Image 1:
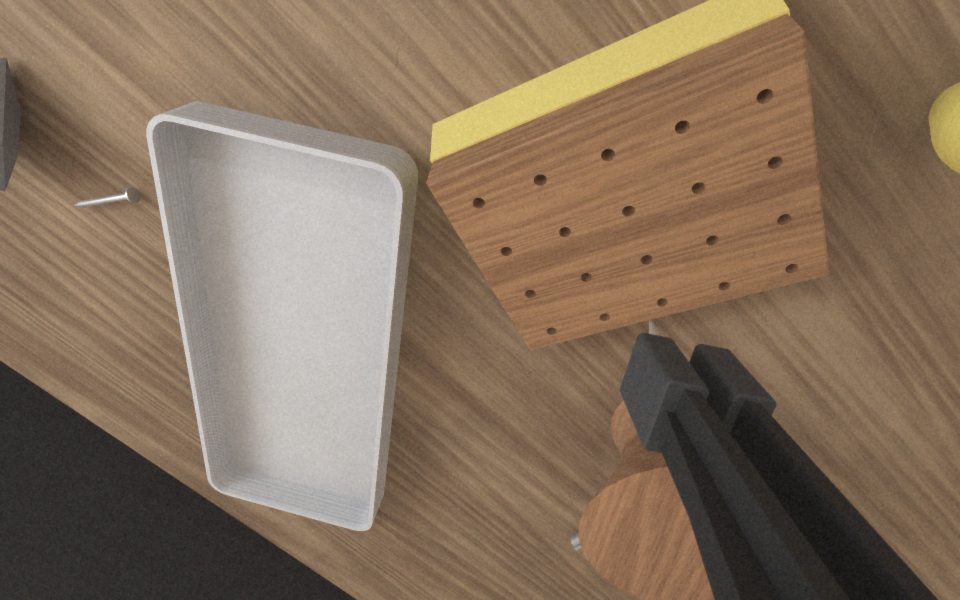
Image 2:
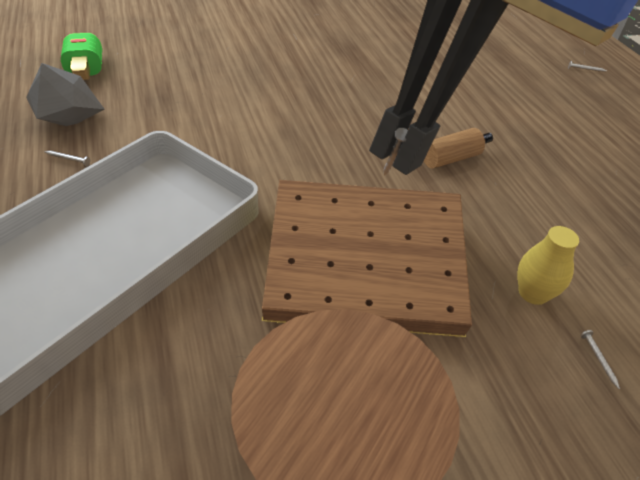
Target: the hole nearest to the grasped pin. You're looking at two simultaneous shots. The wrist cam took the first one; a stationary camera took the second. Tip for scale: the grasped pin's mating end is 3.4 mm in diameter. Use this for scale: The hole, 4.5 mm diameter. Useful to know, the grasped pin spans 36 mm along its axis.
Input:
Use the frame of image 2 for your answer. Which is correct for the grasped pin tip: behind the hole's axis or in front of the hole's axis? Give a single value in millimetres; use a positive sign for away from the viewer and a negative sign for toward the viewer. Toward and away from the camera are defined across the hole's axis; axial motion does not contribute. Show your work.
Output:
Image 2: tip at (384, 175), hole at (370, 234)
Image 1: tip at (650, 320), hole at (628, 211)
Let g be the gap along the axis, d the offset away from image 2's camera, and s the offset to the right in image 2
s ≈ 0.4 mm
In image 2 it looks 32.6 mm out along the axis: 0.55 g + 0.84 d = 32.6
In image 1 it looks 30.4 mm out along the axis: 0.57 g - 0.82 d + 0.02 s = 30.4
Solving: g = 56.2 mm, d = 2.0 mm
Answer: 2.0

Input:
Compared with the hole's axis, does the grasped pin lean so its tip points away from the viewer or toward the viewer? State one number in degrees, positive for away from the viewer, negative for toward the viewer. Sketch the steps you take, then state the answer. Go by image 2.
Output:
If it were straight, the grasped pin would be seen about 40° from end-on
It's seen about 36° from end-on
Its tail end leans 40 - 36 = 4° toward the viewer, so its tip points away from the viewer
Answer: 4

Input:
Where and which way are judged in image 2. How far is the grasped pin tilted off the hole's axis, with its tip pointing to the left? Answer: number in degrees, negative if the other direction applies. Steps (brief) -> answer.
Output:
Tip at (384, 175)
30 mm back along its center line: (399, 142)
If it were straight, that would be at (392, 136)
The difference has a component of 7.4 px to the right
At about 2.05 px/mm, that's 7.4 / 2.05 = 3.6 mm
Its tail end leans asin(3.6 / 30) = 7° that way, so its tip points to the left
Answer: 7

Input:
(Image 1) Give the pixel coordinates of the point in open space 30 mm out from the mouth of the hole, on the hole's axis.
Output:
(638, 265)

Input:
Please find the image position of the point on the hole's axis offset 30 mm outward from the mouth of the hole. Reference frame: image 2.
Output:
(376, 206)

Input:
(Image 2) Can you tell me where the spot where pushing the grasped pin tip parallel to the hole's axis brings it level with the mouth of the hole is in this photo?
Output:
(371, 231)

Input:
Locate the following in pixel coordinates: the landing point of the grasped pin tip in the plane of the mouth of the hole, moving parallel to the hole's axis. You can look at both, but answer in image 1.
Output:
(629, 206)

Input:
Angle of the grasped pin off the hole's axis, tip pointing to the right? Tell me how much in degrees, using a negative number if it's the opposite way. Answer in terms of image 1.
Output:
-7
